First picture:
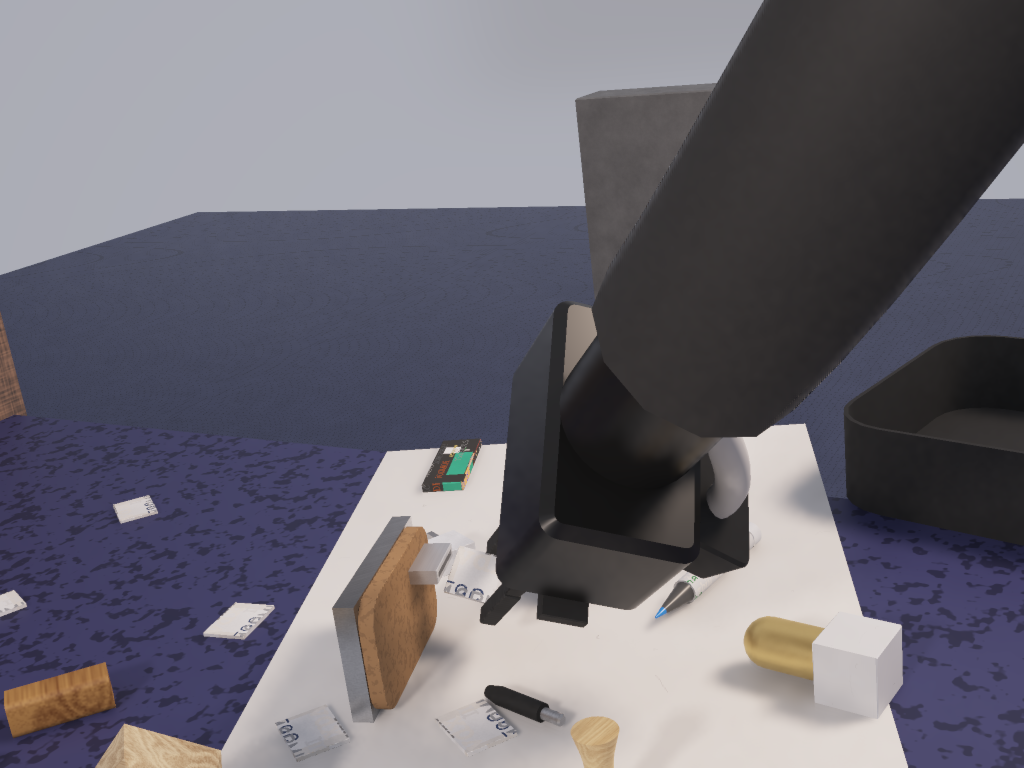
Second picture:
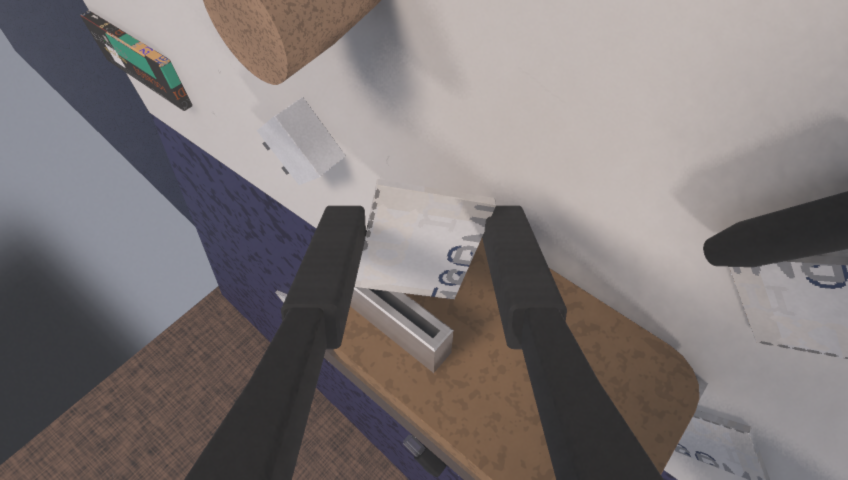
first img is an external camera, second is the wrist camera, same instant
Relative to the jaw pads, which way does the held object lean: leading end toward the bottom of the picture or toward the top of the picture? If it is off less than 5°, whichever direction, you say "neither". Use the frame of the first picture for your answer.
up
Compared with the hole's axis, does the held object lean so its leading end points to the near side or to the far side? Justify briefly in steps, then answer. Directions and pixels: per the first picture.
If it were straight, the held object would be seen about 74° from end-on
It's seen about 78° from end-on
Its back end leans 78 - 74 = 4° to the far side, so its leading end points to the near side
=> near side
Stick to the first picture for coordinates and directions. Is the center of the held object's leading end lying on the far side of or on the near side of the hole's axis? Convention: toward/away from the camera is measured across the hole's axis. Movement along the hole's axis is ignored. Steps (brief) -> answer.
The first picture: leading end at (451, 568), hole at (445, 563)
The second picture: leading end at (405, 290), hole at (397, 304)
Let g be the gap along the axis, d the offset away from the first picture's camera, and s the offset downward in the first picture
s ≈ 2.7 mm
In the first picture it looks 3.2 mm out along the axis: 0.96 g + 0.28 d = 3.2
In the second picture it looks 3.2 mm out along the axis: 0.47 g + 0.85 d + 0.24 s = 3.2
Solving: g = 2.9 mm, d = 1.4 mm
=> far side
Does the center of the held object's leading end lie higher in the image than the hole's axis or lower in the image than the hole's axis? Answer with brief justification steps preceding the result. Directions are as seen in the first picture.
Leading end at (451, 568), hole at (445, 563)
Gap along the axis ≈ 3.0 mm
Pushed straight in, it lands at (445, 568)
Its miss has a component of 5.7 px toward the bottom of the picture
Scale that way ≈ 2.11 px/mm
Offset = 5.7 / 2.11 = 2.7 mm
=> lower
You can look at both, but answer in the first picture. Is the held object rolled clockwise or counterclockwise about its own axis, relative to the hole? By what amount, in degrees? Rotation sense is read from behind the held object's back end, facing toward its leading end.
counterclockwise, 40°
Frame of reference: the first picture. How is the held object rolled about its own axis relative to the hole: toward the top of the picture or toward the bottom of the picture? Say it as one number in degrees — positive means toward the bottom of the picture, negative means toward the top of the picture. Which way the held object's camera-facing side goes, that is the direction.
40
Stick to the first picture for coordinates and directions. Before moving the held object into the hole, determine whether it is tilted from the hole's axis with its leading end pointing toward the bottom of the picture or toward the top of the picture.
up
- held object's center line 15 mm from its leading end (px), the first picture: (481, 576)
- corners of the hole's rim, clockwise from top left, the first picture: (450, 548), (451, 553), (438, 578), (438, 572)
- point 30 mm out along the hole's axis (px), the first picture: (505, 562)
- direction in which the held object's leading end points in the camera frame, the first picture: [-0.95, -0.23, 0.20]
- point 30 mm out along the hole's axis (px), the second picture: (390, 231)
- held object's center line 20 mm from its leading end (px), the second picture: (424, 233)
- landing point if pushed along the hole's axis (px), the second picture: (405, 296)
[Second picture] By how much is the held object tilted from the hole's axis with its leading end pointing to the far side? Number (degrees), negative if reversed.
-7
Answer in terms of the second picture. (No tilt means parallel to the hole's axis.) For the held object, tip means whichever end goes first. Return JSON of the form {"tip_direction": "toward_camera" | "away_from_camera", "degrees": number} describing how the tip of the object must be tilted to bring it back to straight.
{"tip_direction": "away_from_camera", "degrees": 7}
